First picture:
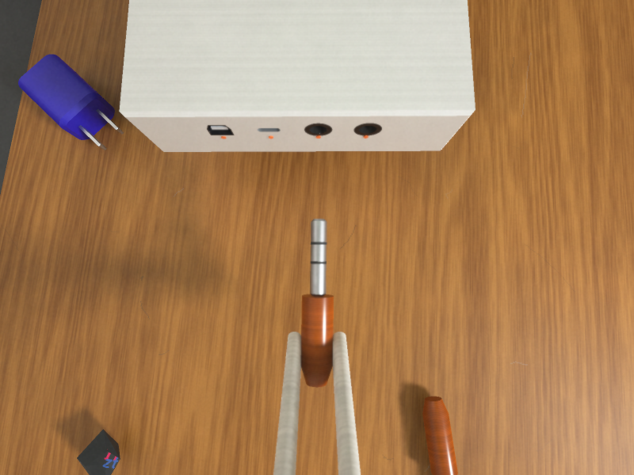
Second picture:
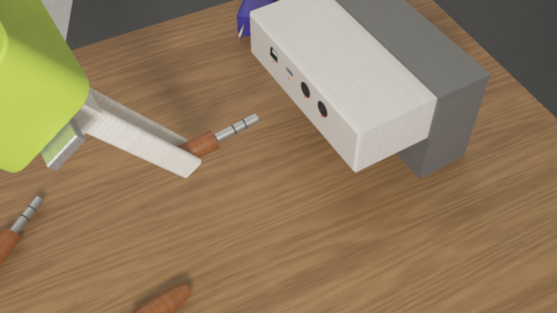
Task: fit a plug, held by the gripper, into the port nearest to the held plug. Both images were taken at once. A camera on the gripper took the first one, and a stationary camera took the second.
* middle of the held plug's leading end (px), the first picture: (318, 219)
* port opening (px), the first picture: (318, 129)
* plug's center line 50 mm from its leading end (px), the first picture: (317, 347)
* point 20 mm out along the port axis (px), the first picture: (318, 178)
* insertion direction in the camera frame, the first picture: [0.00, -0.99, 0.15]
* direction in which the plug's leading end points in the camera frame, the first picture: [0.02, -1.00, 0.04]
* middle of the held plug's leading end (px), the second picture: (257, 117)
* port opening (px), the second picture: (305, 89)
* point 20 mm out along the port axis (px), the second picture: (277, 101)
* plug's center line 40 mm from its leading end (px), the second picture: (199, 146)
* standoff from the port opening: 34.5 mm
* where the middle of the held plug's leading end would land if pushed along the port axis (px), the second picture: (305, 96)
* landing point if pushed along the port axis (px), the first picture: (318, 136)

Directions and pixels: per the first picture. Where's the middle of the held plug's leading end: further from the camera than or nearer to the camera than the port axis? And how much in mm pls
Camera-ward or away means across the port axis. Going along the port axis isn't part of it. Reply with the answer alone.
further, 5.9 mm

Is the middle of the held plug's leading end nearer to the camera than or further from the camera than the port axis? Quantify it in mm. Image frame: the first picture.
further, 5.9 mm

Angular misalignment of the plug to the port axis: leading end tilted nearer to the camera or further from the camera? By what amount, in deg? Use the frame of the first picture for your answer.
nearer, 7 degrees

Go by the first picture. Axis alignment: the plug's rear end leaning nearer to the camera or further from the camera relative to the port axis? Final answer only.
further

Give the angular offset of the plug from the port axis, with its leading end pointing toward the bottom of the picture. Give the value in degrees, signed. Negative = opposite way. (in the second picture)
-4

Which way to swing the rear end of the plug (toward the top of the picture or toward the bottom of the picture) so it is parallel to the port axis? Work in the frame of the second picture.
up

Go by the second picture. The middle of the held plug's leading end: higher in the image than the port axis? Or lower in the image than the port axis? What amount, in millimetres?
lower, 3.9 mm

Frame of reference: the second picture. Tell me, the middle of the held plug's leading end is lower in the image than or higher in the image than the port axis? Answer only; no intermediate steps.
lower
